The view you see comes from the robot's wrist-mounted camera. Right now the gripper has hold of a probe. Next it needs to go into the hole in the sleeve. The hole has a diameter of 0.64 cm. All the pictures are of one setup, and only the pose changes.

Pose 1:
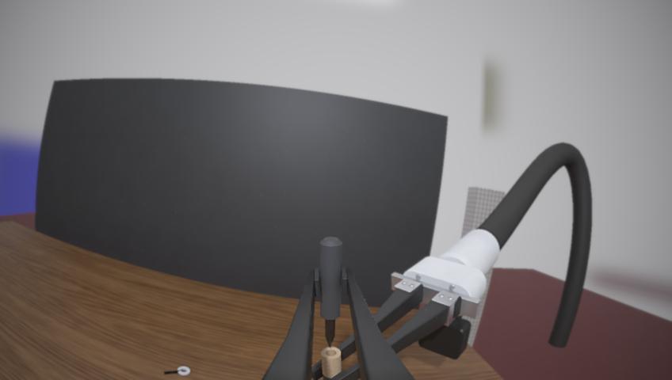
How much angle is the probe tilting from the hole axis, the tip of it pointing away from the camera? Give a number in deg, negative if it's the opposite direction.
0
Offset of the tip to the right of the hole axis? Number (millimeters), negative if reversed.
-1
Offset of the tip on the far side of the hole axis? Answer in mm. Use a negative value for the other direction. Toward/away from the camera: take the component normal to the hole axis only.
1
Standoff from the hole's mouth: 4 mm

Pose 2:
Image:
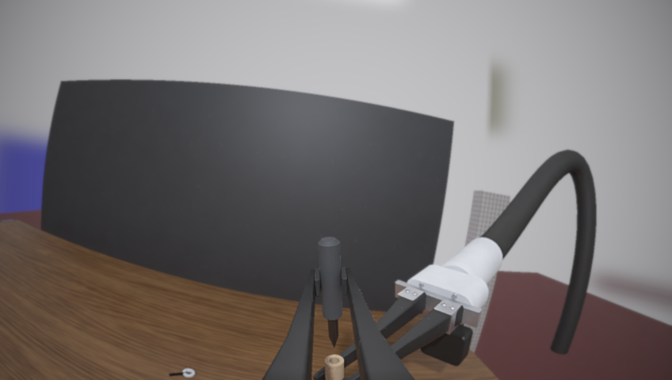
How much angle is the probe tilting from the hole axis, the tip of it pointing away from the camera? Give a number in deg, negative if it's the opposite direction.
0
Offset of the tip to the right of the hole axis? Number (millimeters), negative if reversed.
0
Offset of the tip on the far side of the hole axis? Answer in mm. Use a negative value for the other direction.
0
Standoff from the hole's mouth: 11 mm

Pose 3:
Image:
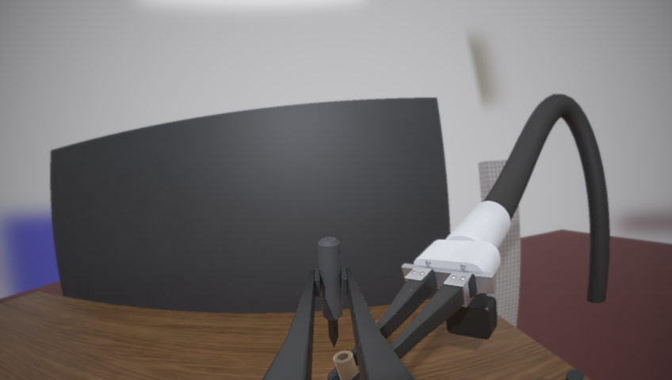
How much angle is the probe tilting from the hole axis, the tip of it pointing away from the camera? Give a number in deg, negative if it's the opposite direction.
4
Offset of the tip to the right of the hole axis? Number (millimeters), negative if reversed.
-3
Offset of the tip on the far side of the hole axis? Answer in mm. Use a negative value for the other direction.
7
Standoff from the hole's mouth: 4 mm

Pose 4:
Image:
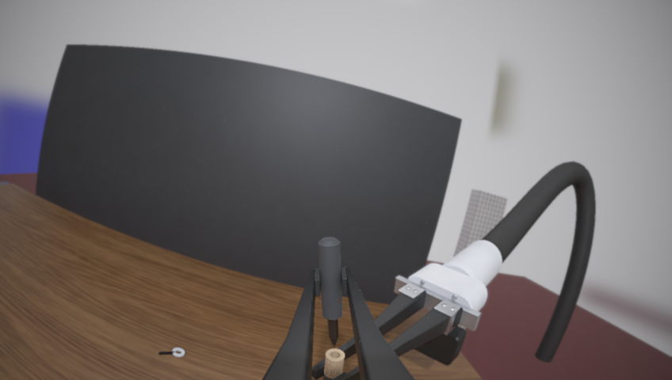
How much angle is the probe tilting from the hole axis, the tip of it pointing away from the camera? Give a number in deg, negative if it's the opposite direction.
-2
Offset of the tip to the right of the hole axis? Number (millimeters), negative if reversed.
-1
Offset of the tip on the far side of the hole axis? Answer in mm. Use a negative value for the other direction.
0
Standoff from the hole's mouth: 7 mm

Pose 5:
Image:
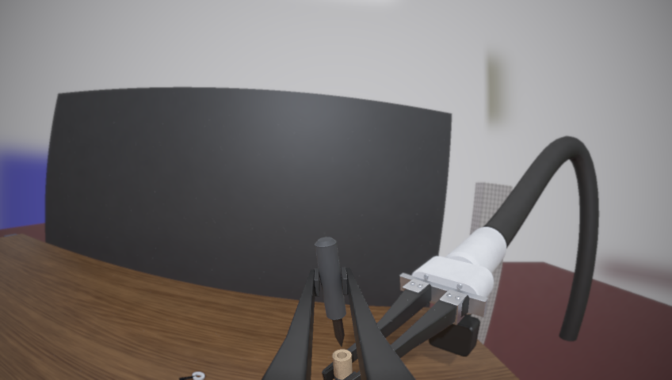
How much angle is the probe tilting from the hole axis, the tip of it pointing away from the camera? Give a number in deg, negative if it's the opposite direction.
0
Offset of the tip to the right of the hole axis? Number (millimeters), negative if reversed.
0
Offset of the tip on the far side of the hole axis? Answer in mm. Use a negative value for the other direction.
-2
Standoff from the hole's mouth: 9 mm
